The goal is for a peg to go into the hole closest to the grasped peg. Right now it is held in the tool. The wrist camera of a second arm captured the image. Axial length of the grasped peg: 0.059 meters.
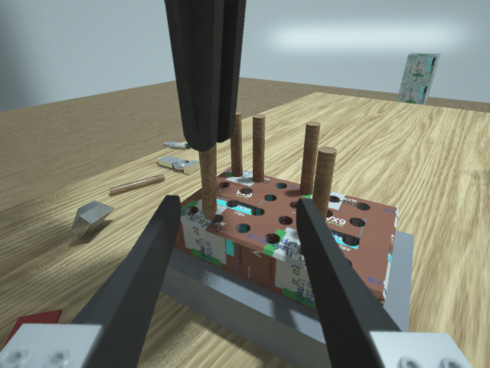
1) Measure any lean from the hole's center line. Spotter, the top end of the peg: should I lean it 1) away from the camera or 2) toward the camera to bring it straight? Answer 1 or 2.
2

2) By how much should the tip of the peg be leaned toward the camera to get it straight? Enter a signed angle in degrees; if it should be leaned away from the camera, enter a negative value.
-7.3°

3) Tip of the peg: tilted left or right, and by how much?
Left by 3.7°

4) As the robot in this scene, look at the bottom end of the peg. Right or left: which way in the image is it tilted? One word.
left
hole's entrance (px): (216, 218)
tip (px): (209, 217)
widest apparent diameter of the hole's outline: 15 px
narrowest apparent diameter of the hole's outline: 9 px
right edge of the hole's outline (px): (223, 218)
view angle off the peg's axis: 61.5°
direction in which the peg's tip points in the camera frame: [-0.03, 0.93, 0.36]
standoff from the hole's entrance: 1.8 mm
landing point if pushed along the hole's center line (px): (209, 219)
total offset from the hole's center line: 3.7 mm
